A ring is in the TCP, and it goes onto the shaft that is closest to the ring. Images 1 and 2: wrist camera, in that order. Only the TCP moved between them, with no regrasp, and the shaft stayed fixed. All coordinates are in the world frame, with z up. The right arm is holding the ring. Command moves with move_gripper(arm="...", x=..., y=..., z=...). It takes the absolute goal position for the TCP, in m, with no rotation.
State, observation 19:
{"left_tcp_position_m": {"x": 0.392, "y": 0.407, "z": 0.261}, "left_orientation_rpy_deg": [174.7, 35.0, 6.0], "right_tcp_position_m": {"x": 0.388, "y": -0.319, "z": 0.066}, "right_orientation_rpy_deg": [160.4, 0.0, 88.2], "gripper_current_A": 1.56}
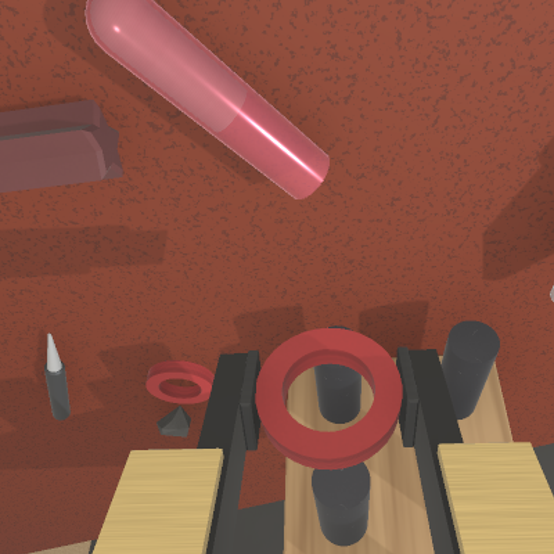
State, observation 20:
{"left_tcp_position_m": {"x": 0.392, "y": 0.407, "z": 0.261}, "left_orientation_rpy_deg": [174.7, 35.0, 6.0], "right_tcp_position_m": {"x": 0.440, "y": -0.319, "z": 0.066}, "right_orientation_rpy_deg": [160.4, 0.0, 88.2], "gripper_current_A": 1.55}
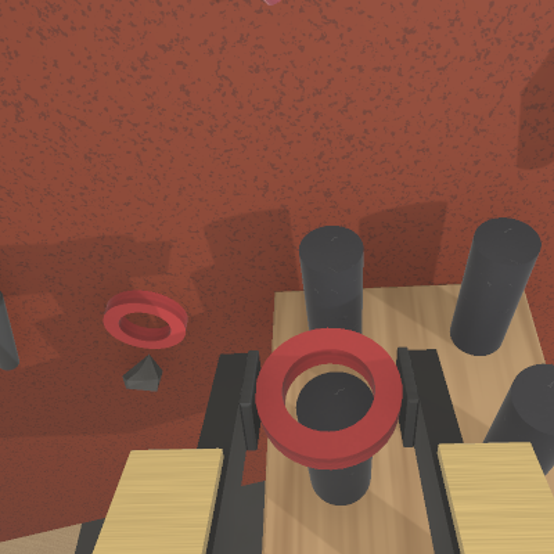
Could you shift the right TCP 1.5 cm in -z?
move_gripper(arm="right", x=0.440, y=-0.319, z=0.051)
